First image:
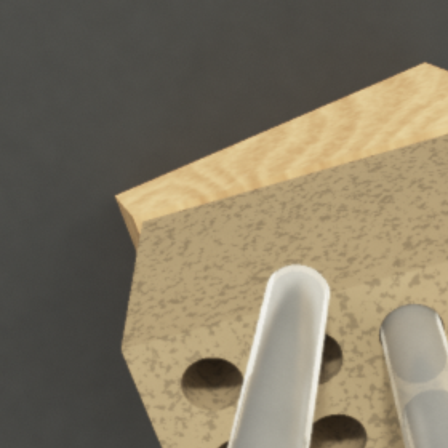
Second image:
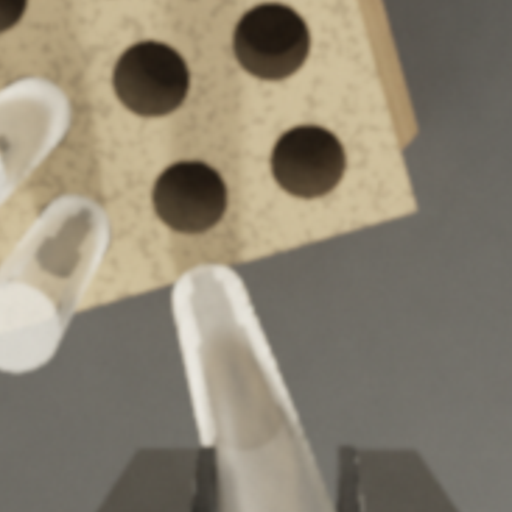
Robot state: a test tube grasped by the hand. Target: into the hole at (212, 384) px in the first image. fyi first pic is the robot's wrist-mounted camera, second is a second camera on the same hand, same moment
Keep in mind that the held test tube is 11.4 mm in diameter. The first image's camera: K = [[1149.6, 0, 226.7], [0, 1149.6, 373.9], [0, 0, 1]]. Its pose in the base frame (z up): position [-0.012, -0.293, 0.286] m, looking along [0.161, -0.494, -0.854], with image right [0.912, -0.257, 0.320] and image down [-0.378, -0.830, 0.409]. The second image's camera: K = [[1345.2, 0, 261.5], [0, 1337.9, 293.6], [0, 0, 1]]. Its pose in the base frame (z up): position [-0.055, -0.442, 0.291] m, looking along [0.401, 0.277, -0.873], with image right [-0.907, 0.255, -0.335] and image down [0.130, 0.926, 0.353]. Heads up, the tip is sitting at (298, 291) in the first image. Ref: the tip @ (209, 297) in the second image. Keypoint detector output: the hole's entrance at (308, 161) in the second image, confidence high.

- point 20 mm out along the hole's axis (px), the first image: (210, 445)
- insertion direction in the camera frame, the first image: [0.01, -0.53, 0.85]
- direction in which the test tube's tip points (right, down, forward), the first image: [0.14, -0.52, 0.84]
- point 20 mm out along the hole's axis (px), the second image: (311, 187)
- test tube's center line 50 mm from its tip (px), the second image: (243, 410)
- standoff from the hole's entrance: 2.6 mm
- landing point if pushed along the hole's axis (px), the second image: (209, 293)
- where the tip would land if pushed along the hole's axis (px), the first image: (297, 284)

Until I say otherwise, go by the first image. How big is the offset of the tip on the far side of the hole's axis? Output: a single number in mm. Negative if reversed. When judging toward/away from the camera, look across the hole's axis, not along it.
-20.9

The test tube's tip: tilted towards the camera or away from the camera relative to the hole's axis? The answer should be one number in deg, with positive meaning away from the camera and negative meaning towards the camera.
0

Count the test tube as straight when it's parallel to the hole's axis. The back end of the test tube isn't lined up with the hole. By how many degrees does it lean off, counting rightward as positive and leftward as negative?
-8°

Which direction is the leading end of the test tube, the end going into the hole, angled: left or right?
right

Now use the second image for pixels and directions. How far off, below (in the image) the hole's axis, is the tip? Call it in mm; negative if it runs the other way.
+21.4
